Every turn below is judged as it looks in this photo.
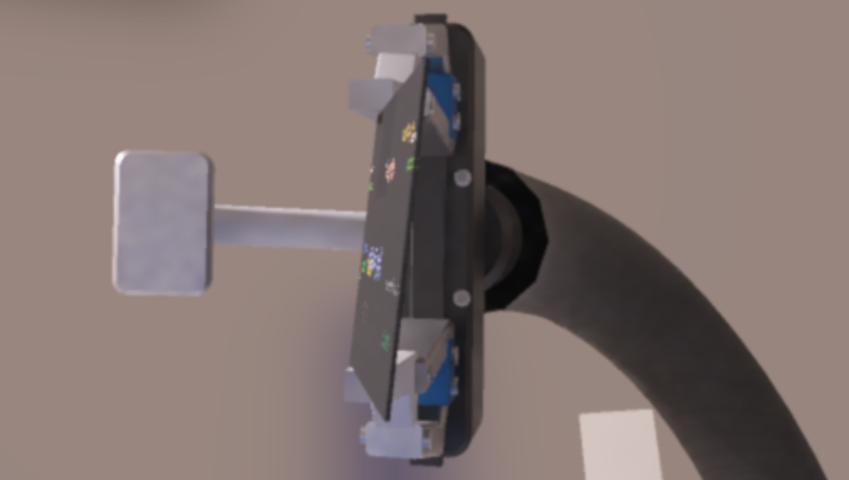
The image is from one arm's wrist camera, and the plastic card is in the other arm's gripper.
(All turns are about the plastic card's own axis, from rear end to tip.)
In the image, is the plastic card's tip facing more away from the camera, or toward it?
Toward

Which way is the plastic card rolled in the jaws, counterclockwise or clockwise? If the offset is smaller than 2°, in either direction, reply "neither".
Clockwise

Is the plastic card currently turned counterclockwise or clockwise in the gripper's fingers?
Clockwise
